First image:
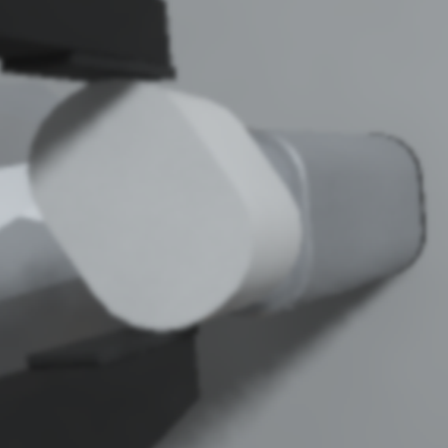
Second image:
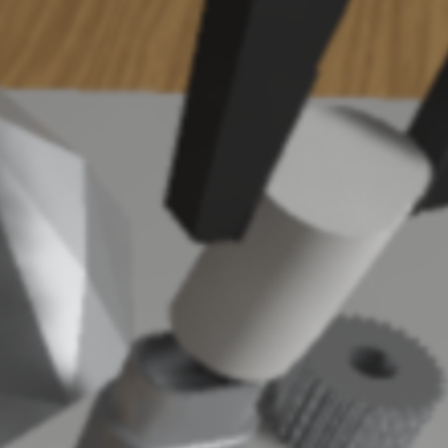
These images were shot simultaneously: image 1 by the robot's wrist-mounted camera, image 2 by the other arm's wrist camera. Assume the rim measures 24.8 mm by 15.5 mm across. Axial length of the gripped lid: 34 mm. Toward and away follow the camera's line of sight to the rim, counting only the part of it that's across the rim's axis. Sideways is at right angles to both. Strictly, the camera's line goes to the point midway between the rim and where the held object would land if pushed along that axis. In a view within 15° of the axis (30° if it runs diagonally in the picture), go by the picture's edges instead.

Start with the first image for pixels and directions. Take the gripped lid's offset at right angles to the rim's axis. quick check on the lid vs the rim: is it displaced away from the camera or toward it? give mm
toward the camera, 2 mm
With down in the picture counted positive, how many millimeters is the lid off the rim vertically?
-4 mm
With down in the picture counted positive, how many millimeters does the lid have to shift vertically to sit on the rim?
4 mm
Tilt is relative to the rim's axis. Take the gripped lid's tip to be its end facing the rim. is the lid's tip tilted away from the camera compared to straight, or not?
yes
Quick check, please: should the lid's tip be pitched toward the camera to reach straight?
Yes
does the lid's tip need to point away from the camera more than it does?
no
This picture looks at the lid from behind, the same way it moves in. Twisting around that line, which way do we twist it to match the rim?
Clockwise.
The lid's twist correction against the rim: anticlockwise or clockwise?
The twist correction is clockwise.
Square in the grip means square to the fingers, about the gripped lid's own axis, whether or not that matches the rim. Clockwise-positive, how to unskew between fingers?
+31°
